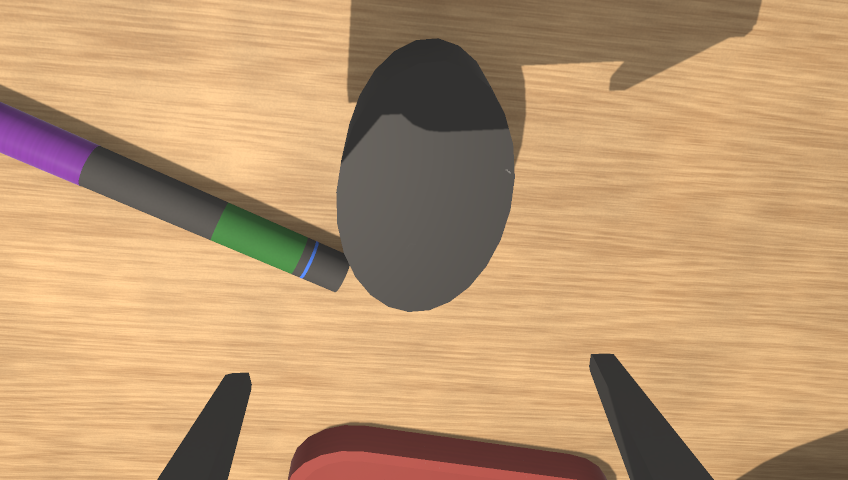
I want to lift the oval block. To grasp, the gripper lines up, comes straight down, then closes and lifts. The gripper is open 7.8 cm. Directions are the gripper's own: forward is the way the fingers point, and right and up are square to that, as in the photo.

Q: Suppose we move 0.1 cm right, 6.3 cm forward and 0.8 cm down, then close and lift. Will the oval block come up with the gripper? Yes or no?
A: No

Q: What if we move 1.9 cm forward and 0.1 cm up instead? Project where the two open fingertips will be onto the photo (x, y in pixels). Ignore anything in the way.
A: [266, 324] and [569, 308]

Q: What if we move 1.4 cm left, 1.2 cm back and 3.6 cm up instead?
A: [122, 282] and [555, 260]

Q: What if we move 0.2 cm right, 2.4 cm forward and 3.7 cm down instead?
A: [296, 415] and [558, 401]

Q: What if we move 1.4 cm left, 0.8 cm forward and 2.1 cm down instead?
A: [217, 417] and [518, 401]

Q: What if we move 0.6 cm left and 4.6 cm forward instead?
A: [265, 270] and [527, 257]

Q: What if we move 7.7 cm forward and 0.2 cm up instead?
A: [299, 216] and [526, 205]

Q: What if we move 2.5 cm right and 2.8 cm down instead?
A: [367, 455] and [673, 438]

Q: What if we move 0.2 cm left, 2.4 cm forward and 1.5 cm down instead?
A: [271, 358] and [552, 343]
